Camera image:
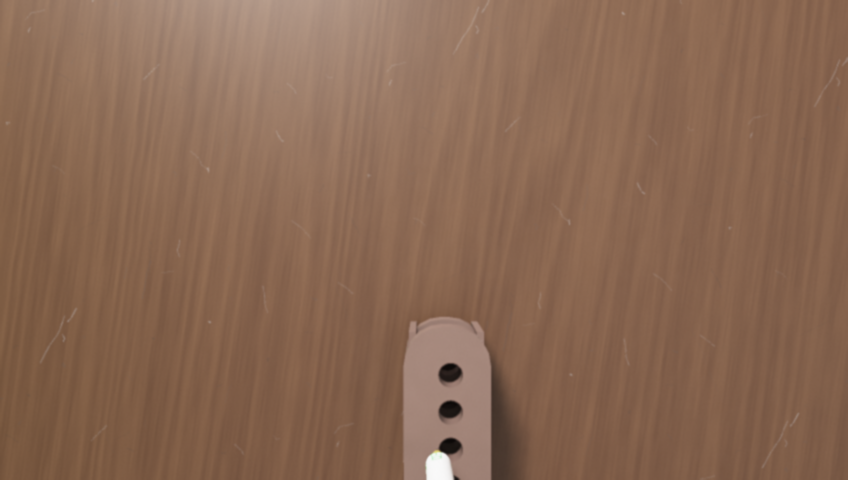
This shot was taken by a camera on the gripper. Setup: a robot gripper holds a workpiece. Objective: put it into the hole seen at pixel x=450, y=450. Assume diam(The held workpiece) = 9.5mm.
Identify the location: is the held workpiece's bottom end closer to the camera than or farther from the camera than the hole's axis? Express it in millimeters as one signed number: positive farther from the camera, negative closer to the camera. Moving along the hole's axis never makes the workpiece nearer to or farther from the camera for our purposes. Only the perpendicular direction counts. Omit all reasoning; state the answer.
-1.9
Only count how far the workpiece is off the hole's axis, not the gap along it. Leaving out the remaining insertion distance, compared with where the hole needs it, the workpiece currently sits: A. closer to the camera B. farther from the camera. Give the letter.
A
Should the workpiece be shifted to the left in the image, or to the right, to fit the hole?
It should be shifted to the right.
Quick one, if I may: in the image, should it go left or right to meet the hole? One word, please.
right
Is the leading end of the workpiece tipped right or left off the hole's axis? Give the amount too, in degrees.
1° left
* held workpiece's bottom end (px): (436, 450)
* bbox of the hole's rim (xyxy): [438, 437, 463, 462]
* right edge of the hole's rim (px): (463, 448)
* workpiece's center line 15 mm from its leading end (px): (438, 465)
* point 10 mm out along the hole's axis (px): (452, 460)
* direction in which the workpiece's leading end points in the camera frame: [-0.02, 0.03, 1.00]
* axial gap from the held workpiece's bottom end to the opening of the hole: 3.7 mm
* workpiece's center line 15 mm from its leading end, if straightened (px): (437, 466)
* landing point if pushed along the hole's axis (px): (436, 446)
